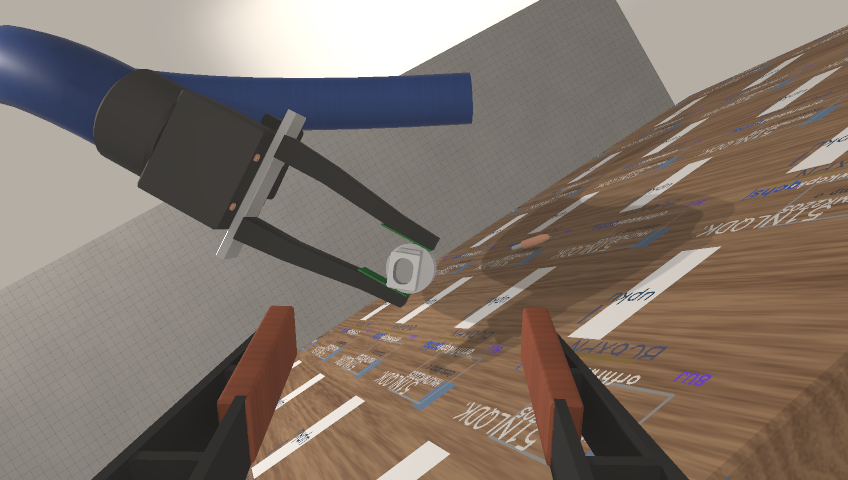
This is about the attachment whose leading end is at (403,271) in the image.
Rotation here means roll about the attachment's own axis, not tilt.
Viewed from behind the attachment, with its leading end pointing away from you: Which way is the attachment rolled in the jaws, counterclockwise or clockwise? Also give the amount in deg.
19° clockwise
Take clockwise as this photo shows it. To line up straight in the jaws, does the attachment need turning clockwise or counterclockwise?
clockwise
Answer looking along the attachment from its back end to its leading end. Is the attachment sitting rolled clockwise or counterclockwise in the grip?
clockwise
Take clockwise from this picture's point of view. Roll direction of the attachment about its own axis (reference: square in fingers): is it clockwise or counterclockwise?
counterclockwise
